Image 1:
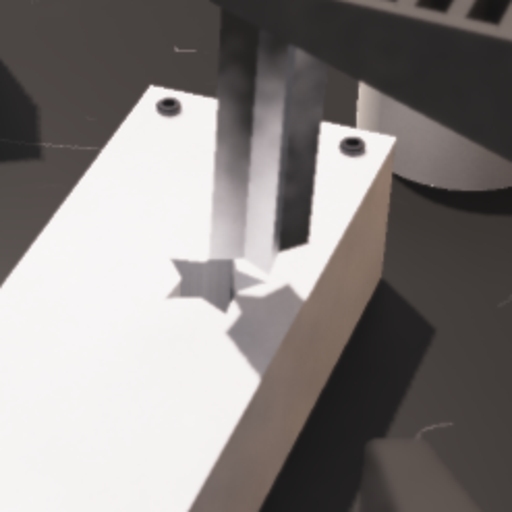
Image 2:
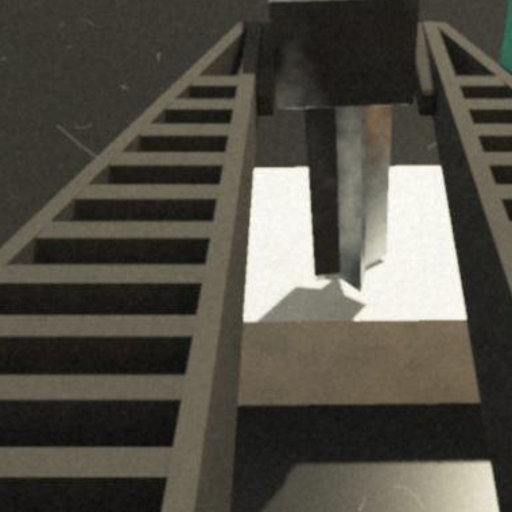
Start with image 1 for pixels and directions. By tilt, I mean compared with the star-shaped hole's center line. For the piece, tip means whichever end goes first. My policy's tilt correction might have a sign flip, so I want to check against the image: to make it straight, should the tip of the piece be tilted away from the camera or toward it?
The tip should be tilted toward the camera.
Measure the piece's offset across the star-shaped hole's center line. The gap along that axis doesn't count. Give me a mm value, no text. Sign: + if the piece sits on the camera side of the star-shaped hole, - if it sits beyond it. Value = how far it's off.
2.5
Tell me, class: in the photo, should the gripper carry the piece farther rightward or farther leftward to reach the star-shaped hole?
It should carry it farther leftward.
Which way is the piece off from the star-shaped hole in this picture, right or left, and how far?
Right, 6.0 mm
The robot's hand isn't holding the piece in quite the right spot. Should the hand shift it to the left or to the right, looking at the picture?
It should shift it to the left.
